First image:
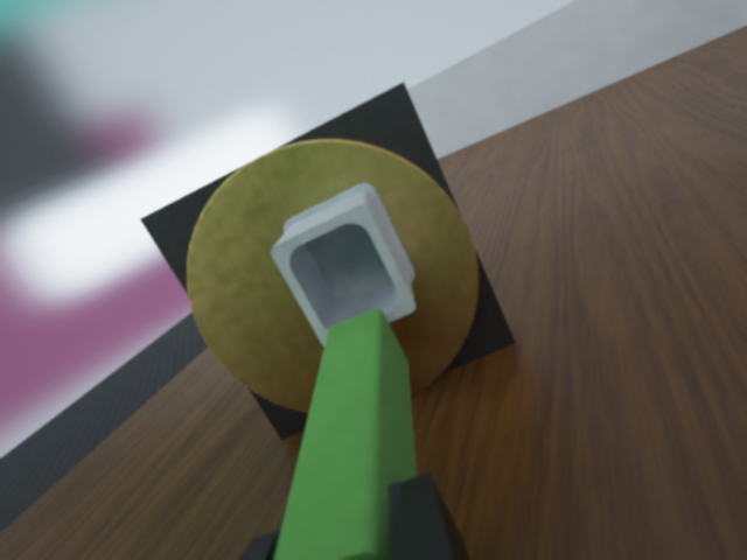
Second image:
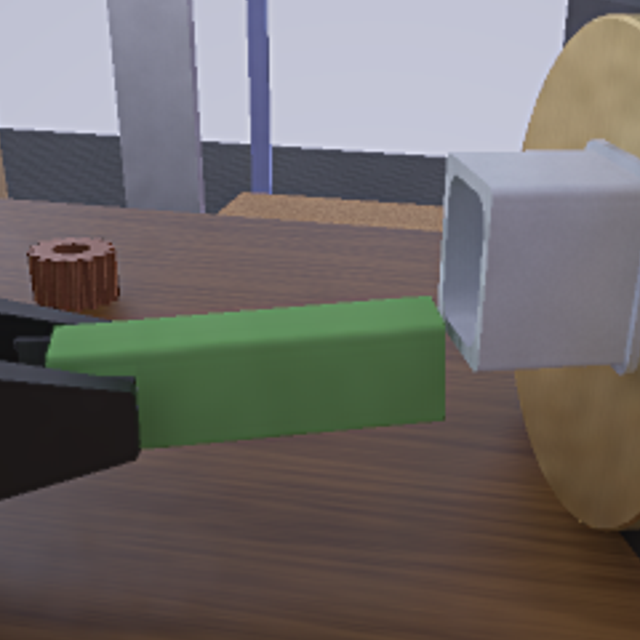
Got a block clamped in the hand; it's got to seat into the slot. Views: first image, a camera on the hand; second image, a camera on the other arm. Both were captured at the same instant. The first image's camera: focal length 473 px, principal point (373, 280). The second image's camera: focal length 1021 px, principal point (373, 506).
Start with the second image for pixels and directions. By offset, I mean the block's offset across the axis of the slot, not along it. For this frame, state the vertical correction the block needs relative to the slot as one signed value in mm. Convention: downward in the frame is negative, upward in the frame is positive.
+19 mm

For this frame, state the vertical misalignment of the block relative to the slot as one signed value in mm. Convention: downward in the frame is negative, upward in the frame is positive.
-19 mm

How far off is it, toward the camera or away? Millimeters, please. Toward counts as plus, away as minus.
-9 mm

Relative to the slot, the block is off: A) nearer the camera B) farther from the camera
B

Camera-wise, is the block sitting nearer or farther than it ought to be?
farther

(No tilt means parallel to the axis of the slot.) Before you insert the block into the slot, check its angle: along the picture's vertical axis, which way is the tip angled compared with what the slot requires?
Up

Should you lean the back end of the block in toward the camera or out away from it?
toward
